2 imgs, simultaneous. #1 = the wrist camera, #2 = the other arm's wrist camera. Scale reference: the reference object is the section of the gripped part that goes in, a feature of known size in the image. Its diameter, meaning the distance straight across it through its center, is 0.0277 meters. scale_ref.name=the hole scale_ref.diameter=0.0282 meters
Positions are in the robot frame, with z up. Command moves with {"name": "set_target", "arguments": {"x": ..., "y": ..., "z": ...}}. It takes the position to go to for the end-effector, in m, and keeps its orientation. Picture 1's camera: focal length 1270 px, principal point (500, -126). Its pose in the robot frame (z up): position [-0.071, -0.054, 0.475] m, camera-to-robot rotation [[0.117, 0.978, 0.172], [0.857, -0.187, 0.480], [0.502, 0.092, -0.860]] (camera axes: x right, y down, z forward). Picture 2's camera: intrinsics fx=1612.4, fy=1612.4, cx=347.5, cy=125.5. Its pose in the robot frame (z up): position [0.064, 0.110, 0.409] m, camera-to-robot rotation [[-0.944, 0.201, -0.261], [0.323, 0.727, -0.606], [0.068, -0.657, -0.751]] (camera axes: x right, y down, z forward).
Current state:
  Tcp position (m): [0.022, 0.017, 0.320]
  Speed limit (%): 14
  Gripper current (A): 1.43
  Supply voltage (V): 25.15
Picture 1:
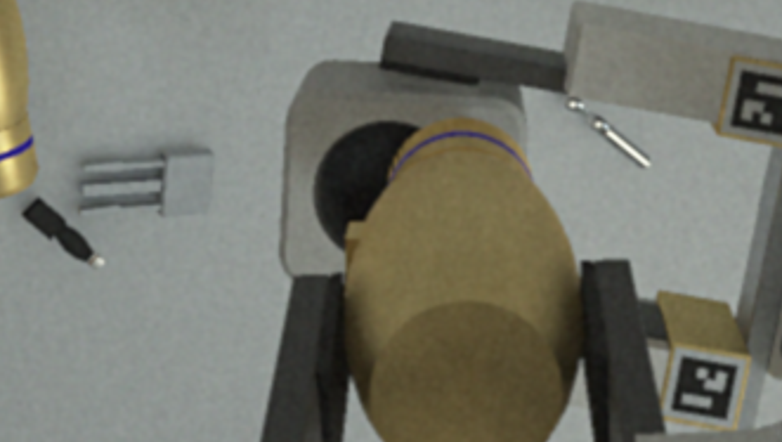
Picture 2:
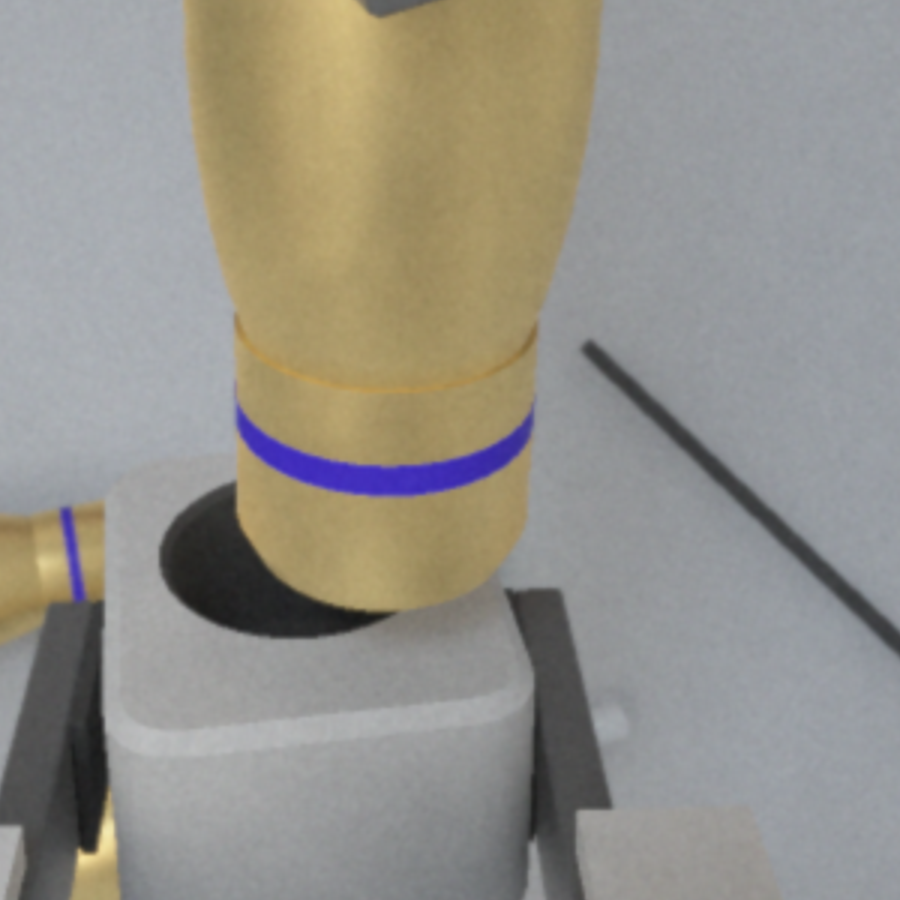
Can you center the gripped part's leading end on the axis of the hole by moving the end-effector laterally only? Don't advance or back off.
{"name": "set_target", "arguments": {"x": 0.026, "y": 0.003, "z": 0.313}}

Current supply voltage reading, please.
25.15 V
